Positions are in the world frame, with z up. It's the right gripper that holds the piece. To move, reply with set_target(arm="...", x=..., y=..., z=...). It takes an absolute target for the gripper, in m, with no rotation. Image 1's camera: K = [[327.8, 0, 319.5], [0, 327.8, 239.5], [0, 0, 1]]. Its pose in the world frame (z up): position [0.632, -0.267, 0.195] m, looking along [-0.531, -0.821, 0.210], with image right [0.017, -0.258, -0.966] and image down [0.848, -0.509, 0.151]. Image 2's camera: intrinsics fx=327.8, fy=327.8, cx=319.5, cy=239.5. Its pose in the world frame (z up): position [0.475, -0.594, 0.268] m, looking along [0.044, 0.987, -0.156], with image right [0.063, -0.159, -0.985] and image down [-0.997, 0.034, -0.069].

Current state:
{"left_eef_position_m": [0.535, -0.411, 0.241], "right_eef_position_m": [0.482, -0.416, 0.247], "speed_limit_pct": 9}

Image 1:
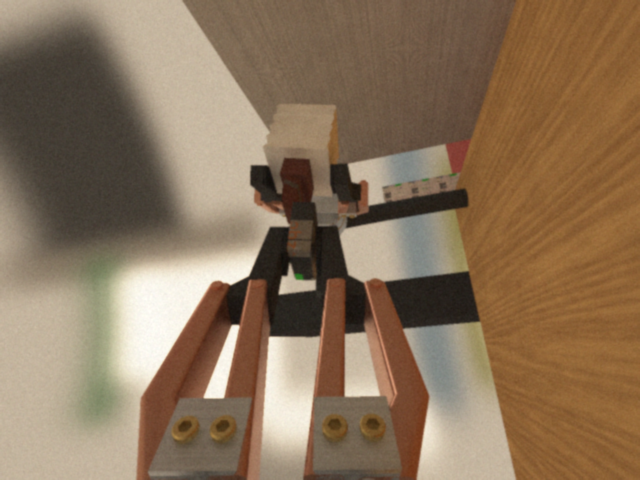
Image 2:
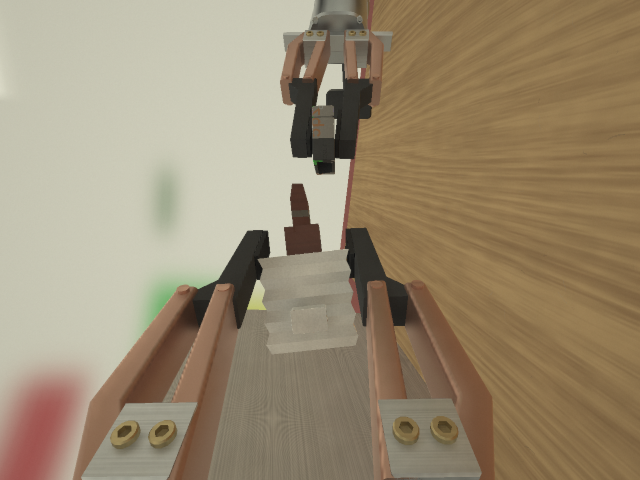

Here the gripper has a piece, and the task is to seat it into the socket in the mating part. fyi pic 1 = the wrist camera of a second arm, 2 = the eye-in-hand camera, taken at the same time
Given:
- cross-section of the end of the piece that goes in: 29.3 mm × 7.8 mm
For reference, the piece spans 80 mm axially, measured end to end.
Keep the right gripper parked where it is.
set_target(arm="right", x=0.482, y=-0.416, z=0.247)
